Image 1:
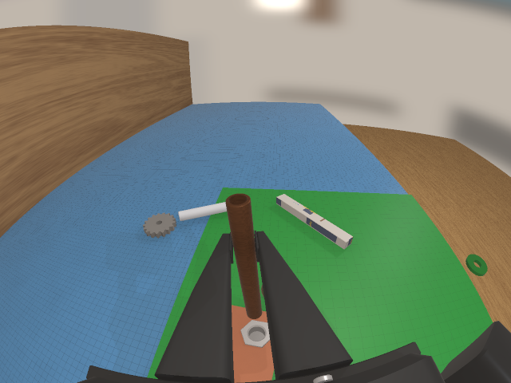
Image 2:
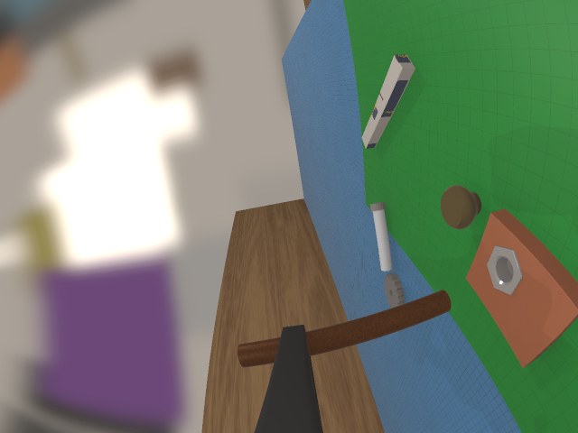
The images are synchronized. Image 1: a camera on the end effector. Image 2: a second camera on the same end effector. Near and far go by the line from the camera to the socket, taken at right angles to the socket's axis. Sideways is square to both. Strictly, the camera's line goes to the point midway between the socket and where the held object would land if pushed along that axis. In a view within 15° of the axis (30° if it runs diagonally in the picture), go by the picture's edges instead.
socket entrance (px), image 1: (256, 333)
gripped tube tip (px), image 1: (254, 312)
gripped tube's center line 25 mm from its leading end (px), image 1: (251, 294)
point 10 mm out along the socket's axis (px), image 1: (256, 328)
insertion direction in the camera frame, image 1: [0.02, 0.86, 0.51]
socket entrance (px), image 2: (502, 270)
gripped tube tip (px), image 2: (444, 300)
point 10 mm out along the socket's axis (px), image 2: (491, 275)
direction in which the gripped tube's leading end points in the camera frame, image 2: [0.97, -0.23, -0.01]
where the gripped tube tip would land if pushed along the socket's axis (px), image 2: (505, 275)
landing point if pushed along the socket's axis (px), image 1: (255, 336)
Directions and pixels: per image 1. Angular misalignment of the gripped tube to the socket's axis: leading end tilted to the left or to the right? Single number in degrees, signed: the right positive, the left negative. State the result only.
+3.1
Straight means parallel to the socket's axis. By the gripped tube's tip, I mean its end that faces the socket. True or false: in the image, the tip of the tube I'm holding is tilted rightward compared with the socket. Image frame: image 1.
True
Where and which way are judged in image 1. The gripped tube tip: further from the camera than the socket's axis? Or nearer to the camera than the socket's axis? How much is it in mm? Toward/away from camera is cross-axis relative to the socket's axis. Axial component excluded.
3.1 mm nearer
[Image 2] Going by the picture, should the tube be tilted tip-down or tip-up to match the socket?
tip-down
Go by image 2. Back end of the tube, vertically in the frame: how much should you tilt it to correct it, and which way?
2.2°, up
